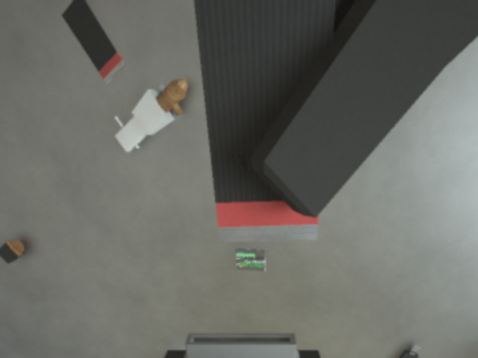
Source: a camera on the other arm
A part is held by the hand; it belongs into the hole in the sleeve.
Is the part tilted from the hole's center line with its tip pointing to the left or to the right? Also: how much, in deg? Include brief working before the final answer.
Tip at (267, 240)
30 mm back along its center line: (266, 101)
If it were straight, that would be at (270, 101)
The difference has a component of 4.3 px to the left
At about 4.79 px/mm, that's 4.3 / 4.79 = 0.9 mm
Its back end leans asin(0.9 / 30) = 2° that way, so its tip points to the right
So: right, 2 deg
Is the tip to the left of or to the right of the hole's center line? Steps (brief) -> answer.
Tip at (267, 240), hole at (241, 338)
Gap along the axis ≈ 23.7 mm
Pushed straight in, it lands at (266, 316)
Its miss has a component of 25.8 px to the right
Scale that way ≈ 3.49 px/mm
Offset = 25.8 / 3.49 = 7.4 mm
So: right
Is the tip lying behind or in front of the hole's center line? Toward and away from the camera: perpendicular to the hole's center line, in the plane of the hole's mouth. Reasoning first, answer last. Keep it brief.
Tip at (267, 240), hole at (241, 338)
Gap along the axis ≈ 23.7 mm
Pushed straight in, it lands at (266, 316)
Its miss has a component of 21.5 px away from the viewer
Scale that way ≈ 1.95 px/mm
Offset = 21.5 / 1.95 = 11.0 mm
So: behind
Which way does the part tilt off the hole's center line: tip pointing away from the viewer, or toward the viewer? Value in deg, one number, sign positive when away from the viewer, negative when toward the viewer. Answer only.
3
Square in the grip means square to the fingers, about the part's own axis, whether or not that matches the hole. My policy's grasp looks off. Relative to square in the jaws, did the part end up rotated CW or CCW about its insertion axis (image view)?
CW
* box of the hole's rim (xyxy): [191, 336, 290, 341]
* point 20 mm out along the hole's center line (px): (238, 270)
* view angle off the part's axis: 68 deg
